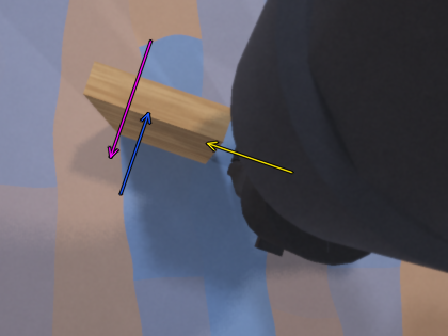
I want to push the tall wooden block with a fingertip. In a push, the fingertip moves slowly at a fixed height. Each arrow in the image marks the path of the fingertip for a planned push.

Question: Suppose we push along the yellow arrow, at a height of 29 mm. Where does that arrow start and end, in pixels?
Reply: From [292, 172] to [207, 143]

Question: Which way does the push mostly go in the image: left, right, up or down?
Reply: left

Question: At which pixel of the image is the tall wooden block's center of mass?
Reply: [162, 124]

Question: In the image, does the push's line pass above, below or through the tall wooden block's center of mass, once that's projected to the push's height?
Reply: Through it

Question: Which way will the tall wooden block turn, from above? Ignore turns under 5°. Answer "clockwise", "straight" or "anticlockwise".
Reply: straight
